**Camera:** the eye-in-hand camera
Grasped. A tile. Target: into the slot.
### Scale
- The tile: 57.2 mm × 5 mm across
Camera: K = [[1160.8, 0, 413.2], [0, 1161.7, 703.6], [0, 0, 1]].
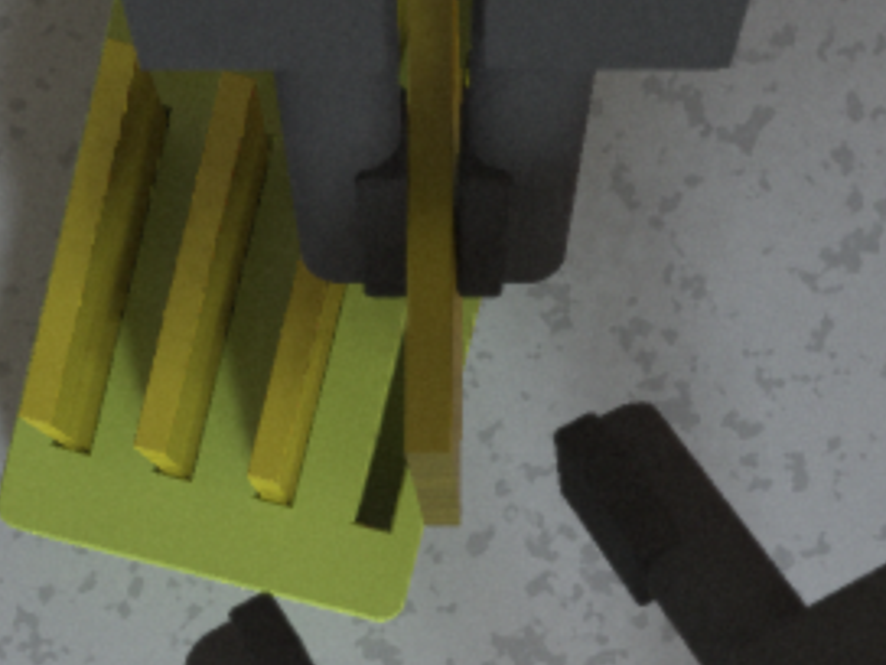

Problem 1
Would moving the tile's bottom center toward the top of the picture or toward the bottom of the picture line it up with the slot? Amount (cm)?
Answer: 0.36 cm up
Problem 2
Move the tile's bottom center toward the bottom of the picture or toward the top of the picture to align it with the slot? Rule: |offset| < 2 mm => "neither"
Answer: up
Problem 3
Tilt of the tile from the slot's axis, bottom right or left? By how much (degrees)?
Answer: 6 degrees right
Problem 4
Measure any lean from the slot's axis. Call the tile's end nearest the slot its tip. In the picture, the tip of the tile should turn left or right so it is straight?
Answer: left
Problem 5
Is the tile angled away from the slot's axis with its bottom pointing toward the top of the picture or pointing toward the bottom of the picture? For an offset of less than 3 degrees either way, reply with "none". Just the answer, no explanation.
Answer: down
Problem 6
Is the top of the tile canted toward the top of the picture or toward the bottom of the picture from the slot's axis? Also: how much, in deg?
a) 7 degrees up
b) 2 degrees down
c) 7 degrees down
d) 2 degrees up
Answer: a
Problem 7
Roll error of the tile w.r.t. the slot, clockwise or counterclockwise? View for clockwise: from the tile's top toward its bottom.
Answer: counterclockwise
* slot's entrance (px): (414,358)
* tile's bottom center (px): (444,326)
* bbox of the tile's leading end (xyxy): [425, 130, 463, 527]
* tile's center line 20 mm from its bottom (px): (437,263)
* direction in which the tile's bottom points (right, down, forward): [0.07, 0.07, 1.00]
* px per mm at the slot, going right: 5.9
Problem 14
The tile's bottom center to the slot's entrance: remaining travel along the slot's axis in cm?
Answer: Hard to tell from nearly end-on: probably 2.10 to 4.30 cm. A side view would settle it.
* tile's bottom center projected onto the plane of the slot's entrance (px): (430,380)
